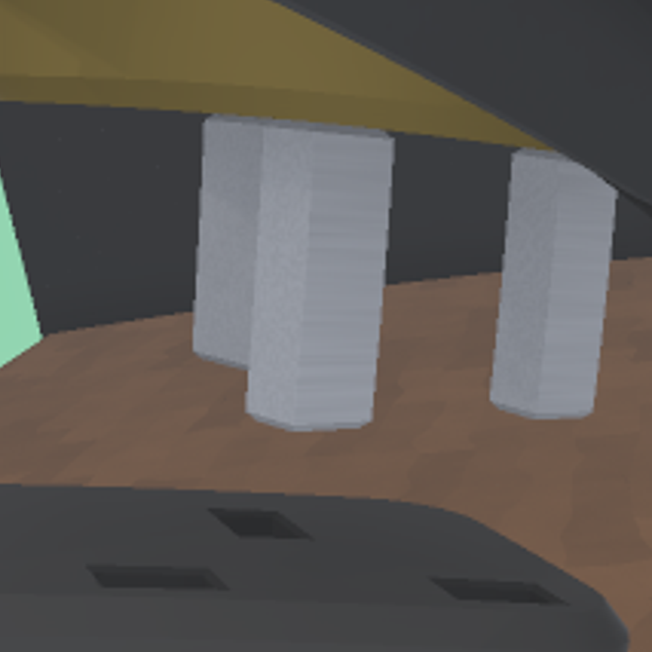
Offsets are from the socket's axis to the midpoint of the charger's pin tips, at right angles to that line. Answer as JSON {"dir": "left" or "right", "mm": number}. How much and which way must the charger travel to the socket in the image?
{"dir": "left", "mm": 1.7}

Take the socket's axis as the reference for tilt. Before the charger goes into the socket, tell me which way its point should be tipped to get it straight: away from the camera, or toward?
Toward

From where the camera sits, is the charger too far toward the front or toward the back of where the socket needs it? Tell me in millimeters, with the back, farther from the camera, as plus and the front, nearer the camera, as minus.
+2.9 mm

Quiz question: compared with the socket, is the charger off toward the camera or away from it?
Away from it

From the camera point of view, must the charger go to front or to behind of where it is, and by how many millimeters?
To front, 2.9 mm
